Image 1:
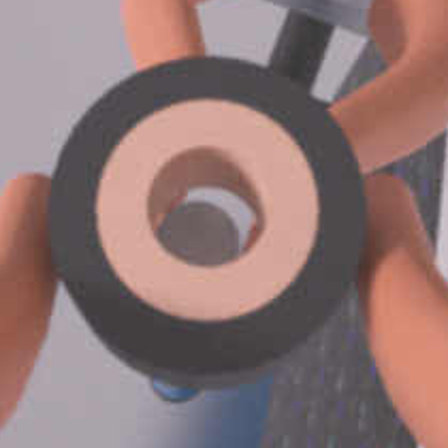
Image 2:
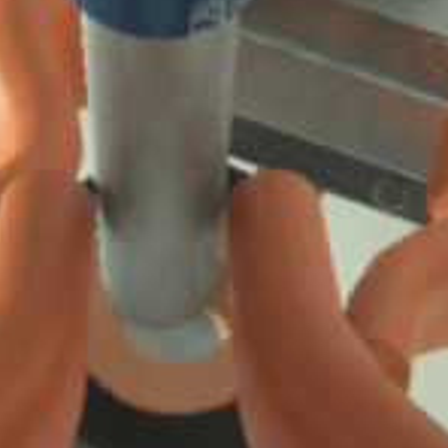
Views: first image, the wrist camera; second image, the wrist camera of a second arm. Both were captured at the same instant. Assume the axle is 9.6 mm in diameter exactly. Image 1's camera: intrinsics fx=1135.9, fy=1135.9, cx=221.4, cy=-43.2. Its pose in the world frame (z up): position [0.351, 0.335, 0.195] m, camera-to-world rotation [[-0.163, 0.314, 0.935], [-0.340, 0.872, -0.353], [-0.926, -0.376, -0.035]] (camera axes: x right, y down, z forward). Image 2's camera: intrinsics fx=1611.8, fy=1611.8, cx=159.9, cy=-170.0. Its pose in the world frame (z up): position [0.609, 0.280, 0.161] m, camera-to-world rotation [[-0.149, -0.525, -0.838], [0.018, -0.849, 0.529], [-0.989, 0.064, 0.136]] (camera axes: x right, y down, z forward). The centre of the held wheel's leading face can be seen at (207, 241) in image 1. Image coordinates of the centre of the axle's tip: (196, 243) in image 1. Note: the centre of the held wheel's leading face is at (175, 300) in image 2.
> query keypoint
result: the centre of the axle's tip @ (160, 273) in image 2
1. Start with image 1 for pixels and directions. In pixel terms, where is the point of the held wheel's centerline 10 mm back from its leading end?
(207, 218)
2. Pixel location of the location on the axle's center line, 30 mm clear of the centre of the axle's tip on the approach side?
(207, 171)
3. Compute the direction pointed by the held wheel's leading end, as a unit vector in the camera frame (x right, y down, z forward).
[-0.01, 0.44, 0.90]
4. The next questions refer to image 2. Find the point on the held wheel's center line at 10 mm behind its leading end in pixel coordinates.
(171, 338)
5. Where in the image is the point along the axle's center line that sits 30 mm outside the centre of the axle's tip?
(160, 388)
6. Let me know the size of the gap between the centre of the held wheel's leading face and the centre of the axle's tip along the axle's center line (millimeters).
10.2
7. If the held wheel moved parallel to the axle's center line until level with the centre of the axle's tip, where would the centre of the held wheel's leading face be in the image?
(176, 256)
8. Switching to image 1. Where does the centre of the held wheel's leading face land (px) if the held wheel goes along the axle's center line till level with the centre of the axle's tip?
(203, 260)
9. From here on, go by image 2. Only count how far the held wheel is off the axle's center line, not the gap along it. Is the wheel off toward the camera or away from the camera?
away from the camera
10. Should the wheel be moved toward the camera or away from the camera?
toward the camera
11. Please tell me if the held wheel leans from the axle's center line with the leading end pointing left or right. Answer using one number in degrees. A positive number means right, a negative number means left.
2.1
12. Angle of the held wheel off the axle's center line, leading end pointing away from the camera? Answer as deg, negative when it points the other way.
-0.8
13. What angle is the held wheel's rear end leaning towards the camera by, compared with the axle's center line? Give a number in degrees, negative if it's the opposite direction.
-0.8
